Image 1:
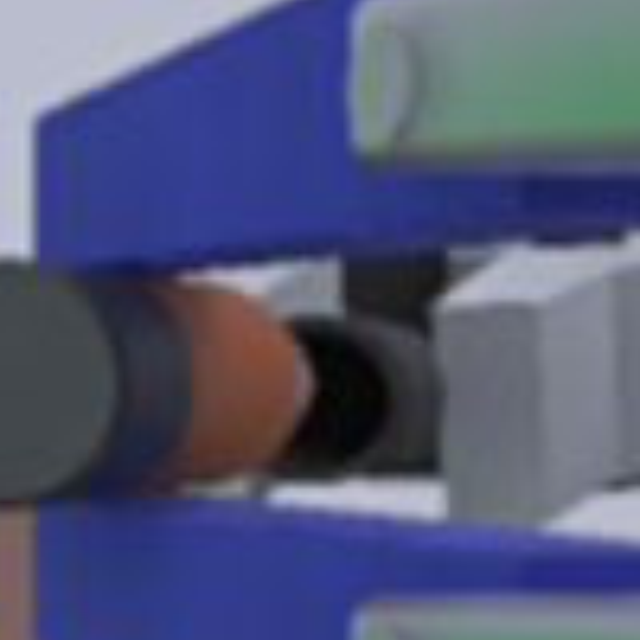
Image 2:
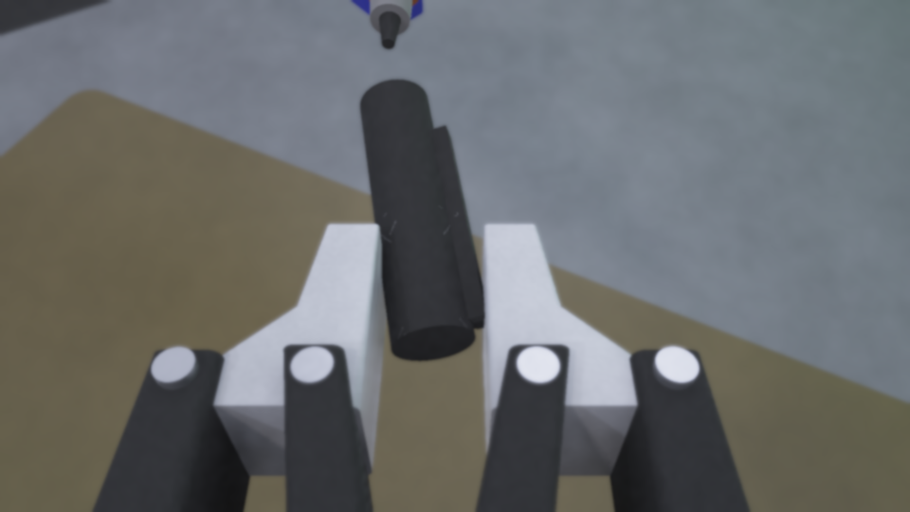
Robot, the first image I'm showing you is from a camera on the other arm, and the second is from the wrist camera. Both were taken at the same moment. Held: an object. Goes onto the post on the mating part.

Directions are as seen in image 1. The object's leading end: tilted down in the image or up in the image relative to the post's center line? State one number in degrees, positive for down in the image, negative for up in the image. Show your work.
Leading end at [314, 400]
30 mm back along its center line: [361, 396]
If it were straight, that would be at [433, 398]
The difference has a component of 1.9 px up in the image
At about 13.04 px/mm, that's 1.9 / 13.04 = 0.1 mm
Its rear end leans asin(0.1 / 30) = 0° that way
Answer: 0

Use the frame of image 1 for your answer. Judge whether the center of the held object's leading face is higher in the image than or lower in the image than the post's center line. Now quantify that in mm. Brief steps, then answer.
Leading end at [314, 400], post at [277, 383]
Gap along the axis ≈ 12.9 mm
Pushed straight on, it lands at [251, 401]
Its miss has a component of 17.0 px down in the image
Scale that way ≈ 15.97 px/mm
Offset = 17.0 / 15.97 = 1.1 mm
Answer: lower, 1.1 mm

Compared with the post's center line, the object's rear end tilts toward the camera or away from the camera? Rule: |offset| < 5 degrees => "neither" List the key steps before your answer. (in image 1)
Leading end at [314, 400]
30 mm back along its center line: [361, 396]
If it were straight, that would be at [433, 398]
The difference has a component of 70.6 px away from the camera
At about 14.14 px/mm, that's 70.6 / 14.14 = 5.0 mm
Its rear end leans asin(5.0 / 30) = 10° that way, so its leading end points toward the camera
Answer: away

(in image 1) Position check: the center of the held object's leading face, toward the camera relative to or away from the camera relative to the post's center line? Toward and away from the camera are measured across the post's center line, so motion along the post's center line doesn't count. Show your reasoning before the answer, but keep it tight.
Image 1: leading end at [314, 400], post at [277, 383]
Image 2: leading end at [394, 103], post at [388, 44]
Let g be the gap along the axis, d the offset away from image 1's camera, and s the offset downward in image 1
s ≈ 1.1 mm
In image 1 it looks 2.2 mm out along the axis: 0.29 g - 0.96 d + 0.01 s = 2.2
In image 2 it looks 9.4 mm out along the axis: 0.68 g - 0.1 d + 0.73 s = 9.4
Solving: g = 12.9 mm, d = 1.6 mm
Answer: away
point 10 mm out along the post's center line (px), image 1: [325, 383]
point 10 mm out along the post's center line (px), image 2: [385, 85]
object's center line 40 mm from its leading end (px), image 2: [428, 315]
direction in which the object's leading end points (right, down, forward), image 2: [-0.17, -0.85, 0.50]
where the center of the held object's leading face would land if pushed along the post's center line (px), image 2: [397, 49]
